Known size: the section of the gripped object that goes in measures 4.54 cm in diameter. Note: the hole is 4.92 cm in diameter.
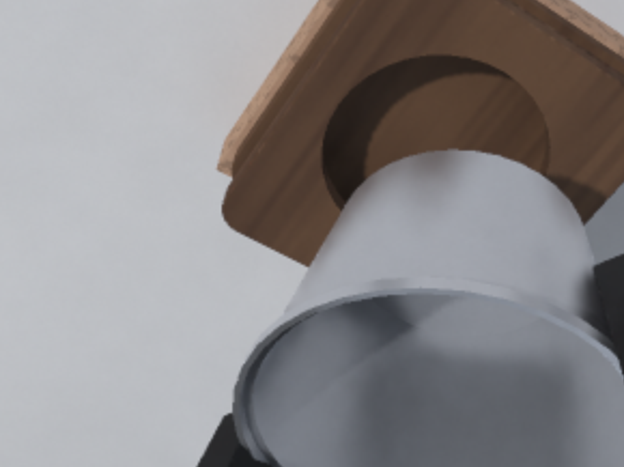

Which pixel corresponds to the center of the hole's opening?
x=436, y=159
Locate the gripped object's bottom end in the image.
x=461, y=249
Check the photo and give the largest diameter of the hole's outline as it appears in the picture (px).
229 px
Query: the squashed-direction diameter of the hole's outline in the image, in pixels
195 px
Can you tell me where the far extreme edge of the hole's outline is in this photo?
x=449, y=250
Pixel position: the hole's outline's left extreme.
x=323, y=174
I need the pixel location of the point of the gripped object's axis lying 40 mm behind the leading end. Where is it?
x=441, y=437
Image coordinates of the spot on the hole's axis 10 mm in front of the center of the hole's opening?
x=439, y=184
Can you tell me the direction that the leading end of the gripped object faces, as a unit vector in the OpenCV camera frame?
[0.10, -0.57, 0.82]
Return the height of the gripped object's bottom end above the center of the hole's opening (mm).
32.9 mm
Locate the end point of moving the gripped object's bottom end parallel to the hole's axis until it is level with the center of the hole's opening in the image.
x=447, y=157
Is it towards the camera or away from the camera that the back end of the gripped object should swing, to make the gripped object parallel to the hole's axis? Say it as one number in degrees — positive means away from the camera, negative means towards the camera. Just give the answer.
-5.0
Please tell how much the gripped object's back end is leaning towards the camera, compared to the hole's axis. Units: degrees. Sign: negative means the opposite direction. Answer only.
-5.0
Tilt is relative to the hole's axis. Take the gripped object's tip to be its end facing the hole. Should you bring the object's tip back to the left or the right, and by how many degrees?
The left, 9.7°
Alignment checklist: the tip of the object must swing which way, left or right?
left
